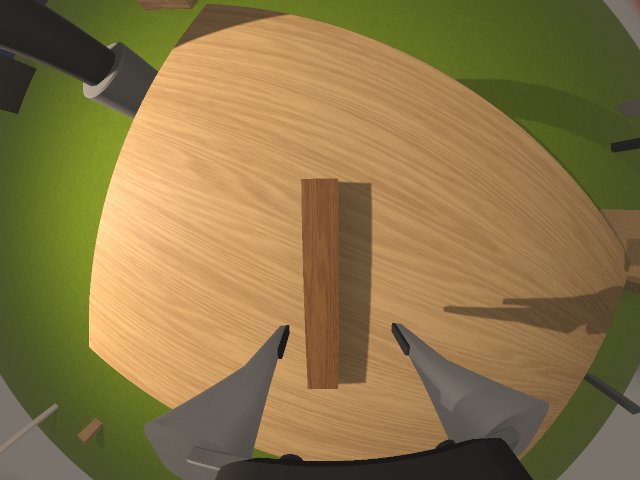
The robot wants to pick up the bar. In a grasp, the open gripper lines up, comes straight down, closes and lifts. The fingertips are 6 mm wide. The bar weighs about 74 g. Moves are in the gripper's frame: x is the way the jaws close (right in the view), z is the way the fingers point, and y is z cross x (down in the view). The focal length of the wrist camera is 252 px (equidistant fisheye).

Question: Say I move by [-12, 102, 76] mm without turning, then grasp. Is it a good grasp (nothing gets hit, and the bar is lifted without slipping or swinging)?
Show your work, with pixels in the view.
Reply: Open fingertips: [292, 382] and [353, 382]
Their height above the table: 11 mm
Way in: clear.
The fingers overlap it by 9 mm from their tips.
Width at the pads: 29 mm
Once gripped, the pads press on it head-on.
Weight: about 74 g
Center of mass: [321, 294], 100 mm horizontally from the middle of where it's gripped
The pads can hold that.
Answer: Yes.
